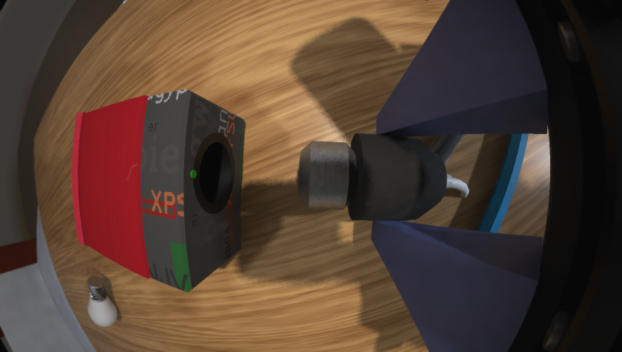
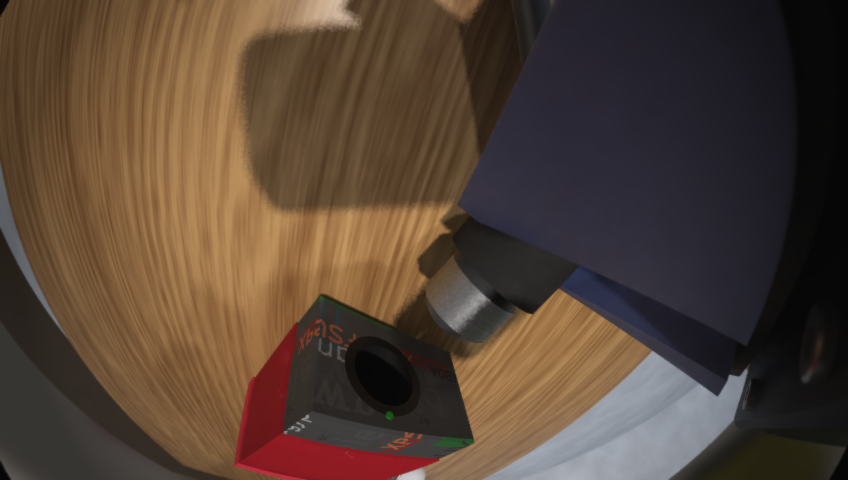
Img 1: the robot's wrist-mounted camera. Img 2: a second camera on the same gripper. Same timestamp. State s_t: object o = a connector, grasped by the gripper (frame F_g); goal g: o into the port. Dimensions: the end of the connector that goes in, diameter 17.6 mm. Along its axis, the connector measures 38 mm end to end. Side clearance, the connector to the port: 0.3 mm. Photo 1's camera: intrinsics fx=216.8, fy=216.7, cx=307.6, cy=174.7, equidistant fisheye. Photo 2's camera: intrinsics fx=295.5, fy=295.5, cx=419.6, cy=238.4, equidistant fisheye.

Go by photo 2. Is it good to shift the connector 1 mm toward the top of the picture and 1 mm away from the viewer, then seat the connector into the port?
No. That move goes the wrong way. Swing the connector's rear end 3.8° toward the bottom of the picture and 3.4° toward the viewer, pivoting on its tip. Shift the connector 1 mm toward the bottom of the picture and 1 mm away from the viewer. Then slide it straight in.
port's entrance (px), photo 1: (216, 173)
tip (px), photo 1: (300, 174)
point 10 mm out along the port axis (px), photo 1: (247, 175)
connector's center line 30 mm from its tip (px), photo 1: (408, 179)
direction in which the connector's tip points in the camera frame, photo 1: [-1.00, -0.05, 0.03]
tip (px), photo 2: (449, 319)
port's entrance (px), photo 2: (384, 374)
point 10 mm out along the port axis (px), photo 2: (409, 355)
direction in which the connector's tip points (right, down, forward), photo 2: [-0.63, 0.74, 0.25]
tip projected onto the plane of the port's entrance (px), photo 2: (381, 373)
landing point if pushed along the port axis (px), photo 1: (217, 169)
